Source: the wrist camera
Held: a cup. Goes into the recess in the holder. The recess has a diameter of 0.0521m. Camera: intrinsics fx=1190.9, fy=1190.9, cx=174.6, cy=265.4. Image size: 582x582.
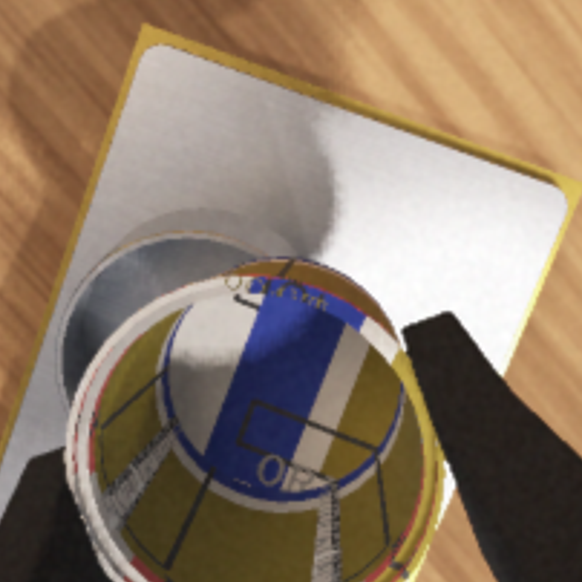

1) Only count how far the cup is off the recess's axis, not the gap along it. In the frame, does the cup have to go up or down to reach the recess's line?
It has to go down in the frame.
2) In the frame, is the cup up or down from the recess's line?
It's up from the line in the frame.
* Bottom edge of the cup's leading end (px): (280,495)
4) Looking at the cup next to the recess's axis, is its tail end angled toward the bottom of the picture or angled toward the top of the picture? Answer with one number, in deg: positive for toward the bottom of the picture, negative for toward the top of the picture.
-4
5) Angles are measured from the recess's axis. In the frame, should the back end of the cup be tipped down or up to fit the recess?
down
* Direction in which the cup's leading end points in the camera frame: [0.16, -0.11, 0.98]
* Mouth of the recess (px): (189,366)
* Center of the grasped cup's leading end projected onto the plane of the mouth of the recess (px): (285,340)
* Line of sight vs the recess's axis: 16°
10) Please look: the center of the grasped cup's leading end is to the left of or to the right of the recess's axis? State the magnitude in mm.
19 mm right
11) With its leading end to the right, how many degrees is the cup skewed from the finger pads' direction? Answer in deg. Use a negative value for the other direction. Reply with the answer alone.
1
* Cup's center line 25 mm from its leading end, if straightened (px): (280,421)
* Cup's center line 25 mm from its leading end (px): (271,409)
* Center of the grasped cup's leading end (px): (283,377)
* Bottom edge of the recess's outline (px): (189,489)
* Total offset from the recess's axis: 20 mm
